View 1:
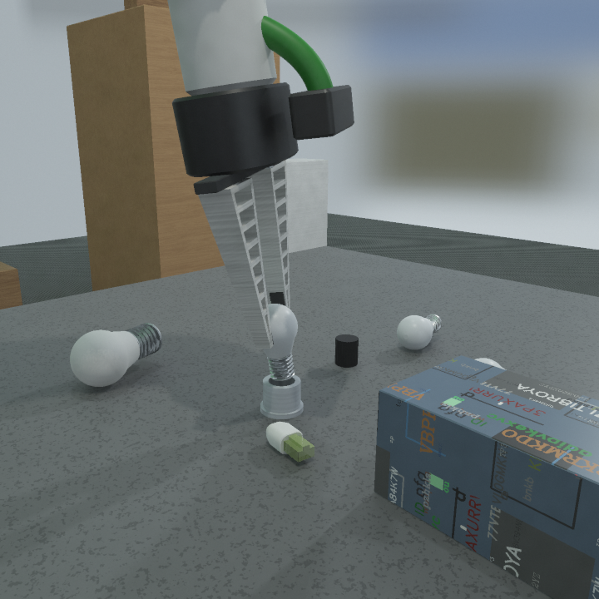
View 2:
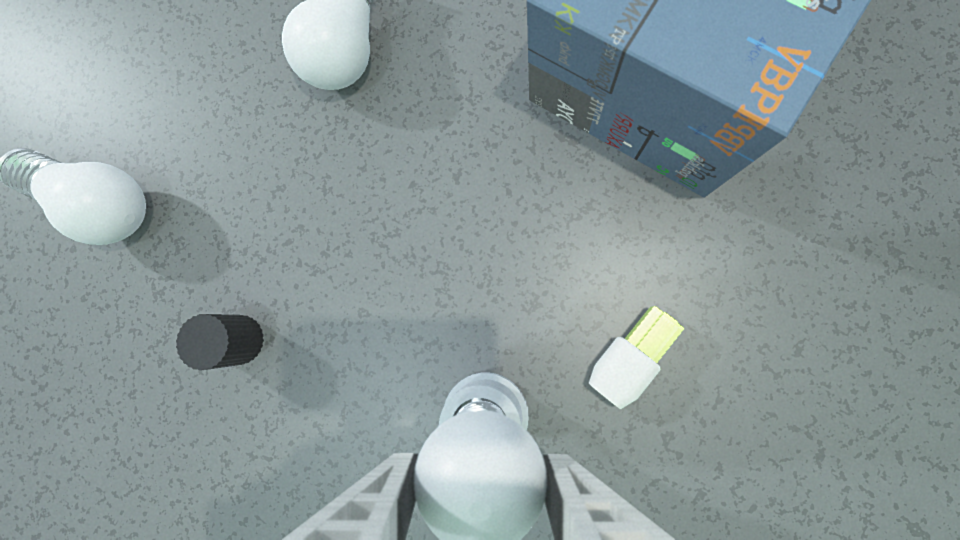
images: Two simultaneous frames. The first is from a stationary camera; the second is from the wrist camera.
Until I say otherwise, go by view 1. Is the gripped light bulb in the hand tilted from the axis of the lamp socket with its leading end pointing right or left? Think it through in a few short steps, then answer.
Leading end at (282, 375)
50 mm back along its center line: (271, 306)
If it were straight, that would be at (282, 304)
The difference has a component of 11.4 px left
At about 1.54 px/mm, that's 11.4 / 1.54 = 7.4 mm
Its rear end leans asin(7.4 / 50) = 9° that way, so its leading end points right
Answer: Right

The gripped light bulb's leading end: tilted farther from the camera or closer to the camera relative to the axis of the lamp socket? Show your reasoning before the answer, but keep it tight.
If it were straight, the gripped light bulb would be seen about 66° from end-on
It's seen about 63° from end-on
Its rear end leans 66 - 63 = 3° closer to the camera, so its leading end points farther from the camera
Answer: Farther

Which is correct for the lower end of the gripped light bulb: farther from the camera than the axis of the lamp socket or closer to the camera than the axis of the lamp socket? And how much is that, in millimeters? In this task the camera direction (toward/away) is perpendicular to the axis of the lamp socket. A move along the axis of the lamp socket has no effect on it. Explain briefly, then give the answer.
View 1: leading end at (282, 375), lamp socket at (281, 380)
View 2: leading end at (480, 427), lamp socket at (479, 427)
Let g be the gap along the axis, d the offset away from view 1's camera, and s the offset to the right in view 1
s ≈ 0.8 mm
In view 1 it looks 3.4 mm out along the axis: 0.91 g + 0.41 d = 3.4
In view 2 it looks 0.2 mm across the axis (right is positive): -0.69 d - 0.72 s = 0.2
Solving: g = 4.2 mm, d = -1.1 mm
Answer: 1.1 mm closer
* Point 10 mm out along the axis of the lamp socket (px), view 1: (281, 366)
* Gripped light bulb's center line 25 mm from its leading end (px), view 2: (480, 459)
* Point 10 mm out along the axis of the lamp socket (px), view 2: (475, 434)
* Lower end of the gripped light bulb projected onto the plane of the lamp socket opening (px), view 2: (482, 424)
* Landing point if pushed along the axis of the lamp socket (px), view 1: (282, 381)

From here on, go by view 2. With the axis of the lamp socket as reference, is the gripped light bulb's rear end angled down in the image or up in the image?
Down

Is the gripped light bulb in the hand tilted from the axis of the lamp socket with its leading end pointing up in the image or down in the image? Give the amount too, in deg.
7° up
